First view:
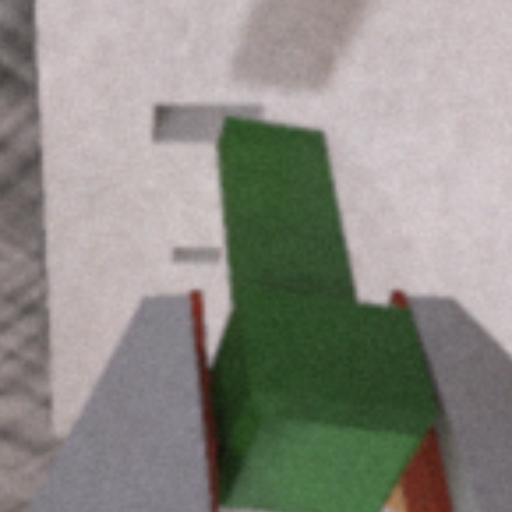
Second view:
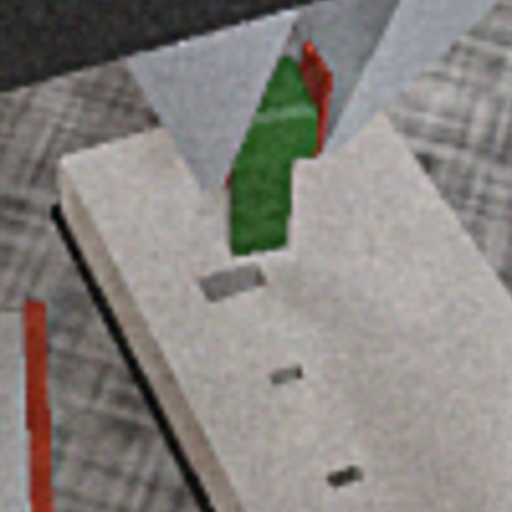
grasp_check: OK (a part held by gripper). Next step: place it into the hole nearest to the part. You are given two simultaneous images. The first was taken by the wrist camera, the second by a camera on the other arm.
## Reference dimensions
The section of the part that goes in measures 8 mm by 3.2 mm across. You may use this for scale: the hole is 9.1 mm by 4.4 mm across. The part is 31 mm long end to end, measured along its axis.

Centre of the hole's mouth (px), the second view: (232, 281)
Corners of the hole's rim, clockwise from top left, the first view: (153, 104), (265, 104), (260, 143), (152, 142)
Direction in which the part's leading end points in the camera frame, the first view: [0.02, -0.62, 0.79]
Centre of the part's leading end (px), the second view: (257, 245)
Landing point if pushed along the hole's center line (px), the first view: (265, 106)
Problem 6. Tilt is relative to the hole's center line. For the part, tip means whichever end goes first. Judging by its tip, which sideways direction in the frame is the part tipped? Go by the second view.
Right
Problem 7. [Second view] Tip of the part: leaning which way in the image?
Right
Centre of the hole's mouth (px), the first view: (207, 124)
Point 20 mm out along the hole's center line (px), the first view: (225, 318)
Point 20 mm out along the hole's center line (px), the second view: (240, 189)
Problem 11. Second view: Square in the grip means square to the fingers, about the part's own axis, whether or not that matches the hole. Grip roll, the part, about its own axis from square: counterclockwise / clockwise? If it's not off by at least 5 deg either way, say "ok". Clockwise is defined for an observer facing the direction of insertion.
Clockwise
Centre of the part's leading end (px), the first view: (269, 136)
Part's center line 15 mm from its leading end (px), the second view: (260, 170)
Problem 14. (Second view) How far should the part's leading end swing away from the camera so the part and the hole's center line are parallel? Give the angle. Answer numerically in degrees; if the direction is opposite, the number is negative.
3
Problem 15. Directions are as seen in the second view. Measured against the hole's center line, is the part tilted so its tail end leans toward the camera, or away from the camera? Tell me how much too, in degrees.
3 deg away
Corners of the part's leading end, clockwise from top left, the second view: (226, 241), (282, 231), (288, 249), (232, 258)
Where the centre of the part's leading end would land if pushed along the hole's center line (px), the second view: (256, 261)
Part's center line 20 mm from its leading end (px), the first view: (298, 331)
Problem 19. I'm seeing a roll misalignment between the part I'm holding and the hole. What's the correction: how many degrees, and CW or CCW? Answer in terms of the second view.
10° CCW
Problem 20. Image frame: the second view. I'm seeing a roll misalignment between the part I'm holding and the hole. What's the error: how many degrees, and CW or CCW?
10° CW
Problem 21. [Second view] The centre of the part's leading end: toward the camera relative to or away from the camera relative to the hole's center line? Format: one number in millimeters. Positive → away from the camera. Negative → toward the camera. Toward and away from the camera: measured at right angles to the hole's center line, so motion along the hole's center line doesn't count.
4
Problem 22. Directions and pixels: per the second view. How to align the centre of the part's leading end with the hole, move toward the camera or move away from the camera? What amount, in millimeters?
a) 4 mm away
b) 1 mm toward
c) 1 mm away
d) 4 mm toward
d
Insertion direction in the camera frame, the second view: [0.04, 0.72, 0.69]
